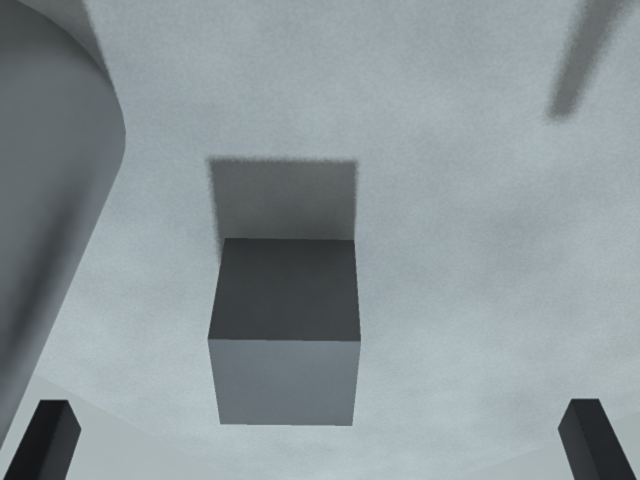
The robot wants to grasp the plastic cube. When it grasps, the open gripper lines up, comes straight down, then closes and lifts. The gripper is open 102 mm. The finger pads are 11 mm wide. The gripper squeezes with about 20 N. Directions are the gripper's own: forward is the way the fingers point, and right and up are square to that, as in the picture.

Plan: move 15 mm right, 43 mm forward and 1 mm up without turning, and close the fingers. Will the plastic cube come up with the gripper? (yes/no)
no

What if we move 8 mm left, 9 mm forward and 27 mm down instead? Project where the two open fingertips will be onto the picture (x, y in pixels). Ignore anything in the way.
[81, 445] and [491, 444]

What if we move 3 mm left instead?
[61, 415] and [550, 414]

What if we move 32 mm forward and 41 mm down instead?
[144, 397] and [494, 397]

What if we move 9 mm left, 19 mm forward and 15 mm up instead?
[39, 296] and [512, 295]

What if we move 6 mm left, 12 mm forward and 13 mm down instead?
[78, 400] and [507, 399]
